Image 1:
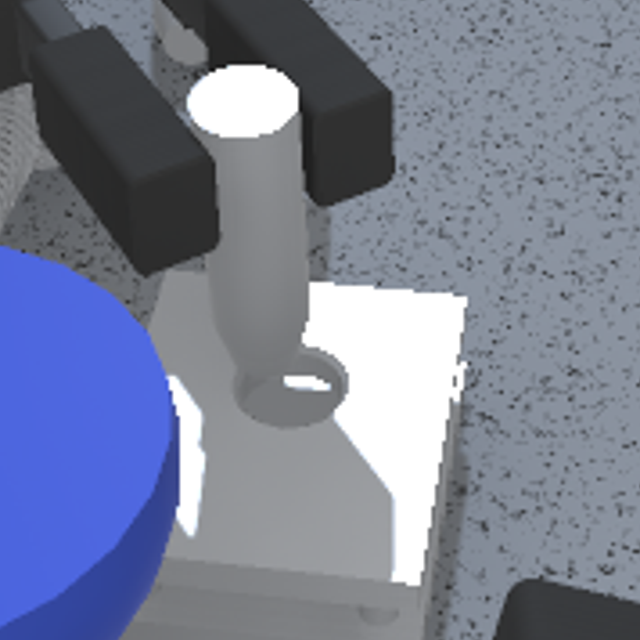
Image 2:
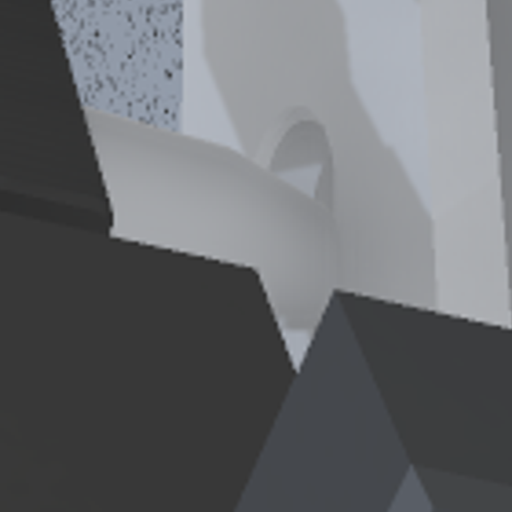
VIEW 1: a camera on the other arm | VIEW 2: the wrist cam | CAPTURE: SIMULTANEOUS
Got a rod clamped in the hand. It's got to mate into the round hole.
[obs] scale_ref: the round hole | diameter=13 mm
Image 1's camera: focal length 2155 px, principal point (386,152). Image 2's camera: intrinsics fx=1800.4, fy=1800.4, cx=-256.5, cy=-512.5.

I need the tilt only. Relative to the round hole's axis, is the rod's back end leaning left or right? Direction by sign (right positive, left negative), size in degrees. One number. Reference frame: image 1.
-1
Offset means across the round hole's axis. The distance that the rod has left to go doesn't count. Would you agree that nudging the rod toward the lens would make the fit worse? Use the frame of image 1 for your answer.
No
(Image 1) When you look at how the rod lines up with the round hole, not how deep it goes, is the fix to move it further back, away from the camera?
No
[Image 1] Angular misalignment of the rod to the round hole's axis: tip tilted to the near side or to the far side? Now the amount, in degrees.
3° to the far side
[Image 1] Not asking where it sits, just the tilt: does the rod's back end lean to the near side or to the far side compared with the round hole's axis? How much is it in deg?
3° to the near side
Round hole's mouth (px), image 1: (291,384)
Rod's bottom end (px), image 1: (264,352)
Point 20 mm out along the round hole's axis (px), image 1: (285,264)
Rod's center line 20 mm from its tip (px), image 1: (255,237)
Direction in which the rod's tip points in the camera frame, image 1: [0.02, 0.75, 0.67]
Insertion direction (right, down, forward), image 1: [0.01, 0.78, 0.63]
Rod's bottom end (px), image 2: (311,265)
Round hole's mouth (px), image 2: (287,208)
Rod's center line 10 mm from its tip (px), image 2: (178,228)
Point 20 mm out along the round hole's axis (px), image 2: (30,149)
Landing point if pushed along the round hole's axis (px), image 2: (316,267)
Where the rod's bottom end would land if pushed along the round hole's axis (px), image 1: (264,354)
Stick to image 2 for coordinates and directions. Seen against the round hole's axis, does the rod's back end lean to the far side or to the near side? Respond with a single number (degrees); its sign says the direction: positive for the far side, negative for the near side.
0
